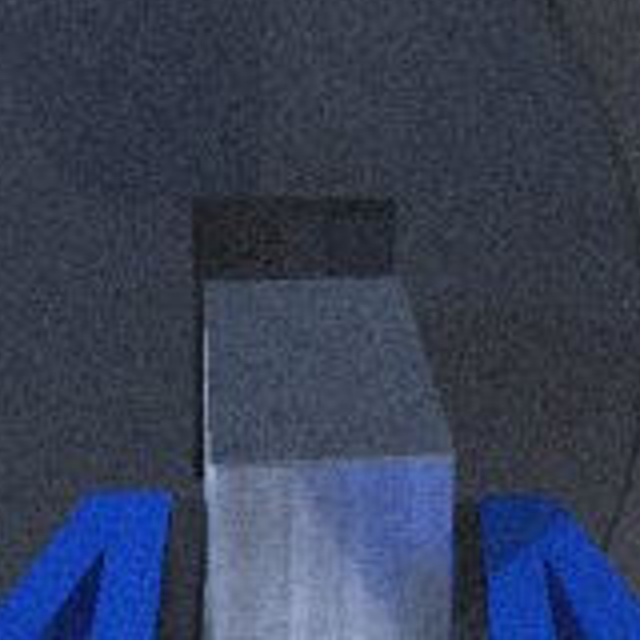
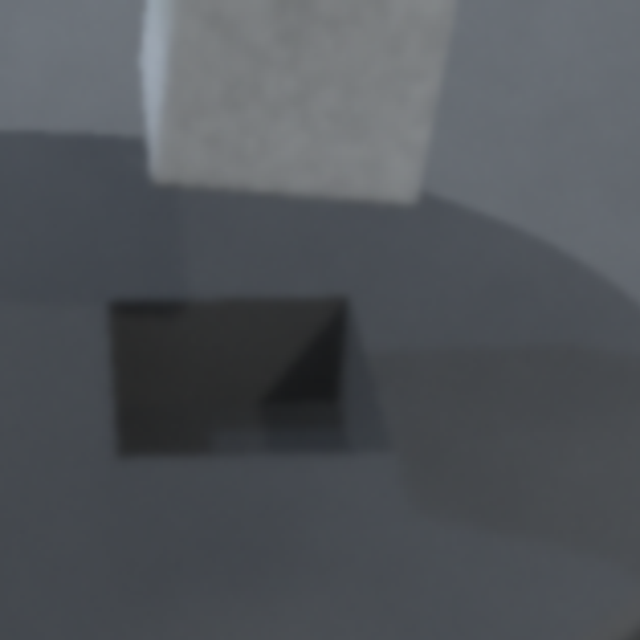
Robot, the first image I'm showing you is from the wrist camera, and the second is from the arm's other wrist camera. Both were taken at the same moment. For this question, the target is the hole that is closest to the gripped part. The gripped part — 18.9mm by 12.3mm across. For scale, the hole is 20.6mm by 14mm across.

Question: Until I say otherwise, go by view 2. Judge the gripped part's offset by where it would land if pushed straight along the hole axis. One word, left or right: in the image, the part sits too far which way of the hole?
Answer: right
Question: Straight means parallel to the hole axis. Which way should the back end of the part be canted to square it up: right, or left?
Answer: It should be canted left.
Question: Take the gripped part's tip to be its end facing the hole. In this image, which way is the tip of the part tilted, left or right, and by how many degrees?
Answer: Left, 5 degrees
